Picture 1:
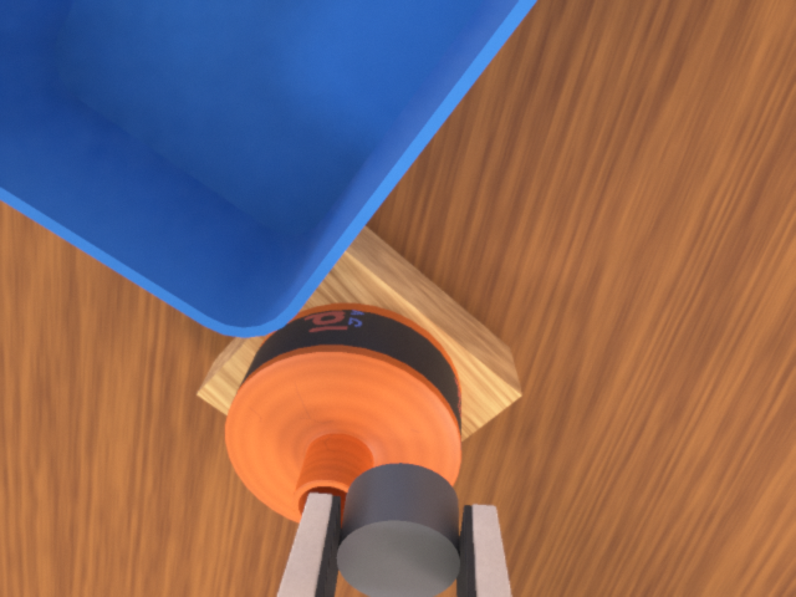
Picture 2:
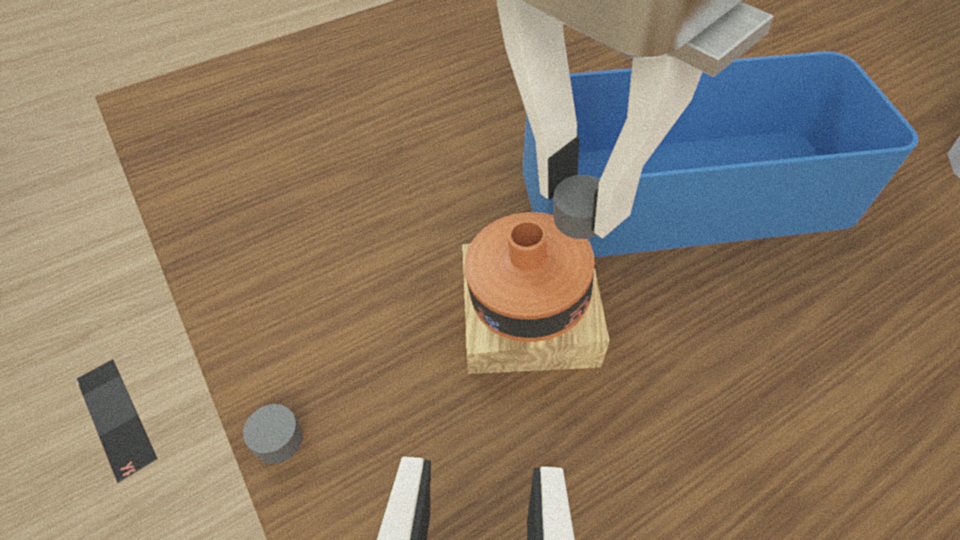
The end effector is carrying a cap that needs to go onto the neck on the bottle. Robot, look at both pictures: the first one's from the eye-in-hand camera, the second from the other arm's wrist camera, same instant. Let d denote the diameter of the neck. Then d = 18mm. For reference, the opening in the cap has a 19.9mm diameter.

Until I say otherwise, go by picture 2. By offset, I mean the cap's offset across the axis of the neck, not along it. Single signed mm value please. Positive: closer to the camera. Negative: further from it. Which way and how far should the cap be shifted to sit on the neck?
-0.9
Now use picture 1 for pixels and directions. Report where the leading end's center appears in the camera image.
[402, 503]
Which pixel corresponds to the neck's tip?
[328, 508]
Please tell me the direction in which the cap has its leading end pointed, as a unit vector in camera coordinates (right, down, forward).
[0.05, -0.51, 0.86]
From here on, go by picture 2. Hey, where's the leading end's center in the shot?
[580, 218]
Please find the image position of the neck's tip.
[526, 234]
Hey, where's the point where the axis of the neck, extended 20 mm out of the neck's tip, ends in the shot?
[524, 204]
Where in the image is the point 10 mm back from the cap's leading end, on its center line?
[581, 203]
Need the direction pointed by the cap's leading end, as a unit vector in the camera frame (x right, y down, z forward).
[0.10, 0.55, 0.83]
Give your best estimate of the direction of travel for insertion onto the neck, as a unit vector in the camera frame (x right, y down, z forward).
[0.10, 0.58, 0.81]
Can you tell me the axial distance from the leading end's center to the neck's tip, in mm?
11.5 mm
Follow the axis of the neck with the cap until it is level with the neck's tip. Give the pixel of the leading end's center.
[580, 234]
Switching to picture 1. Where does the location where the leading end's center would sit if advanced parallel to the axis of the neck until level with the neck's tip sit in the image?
[406, 464]
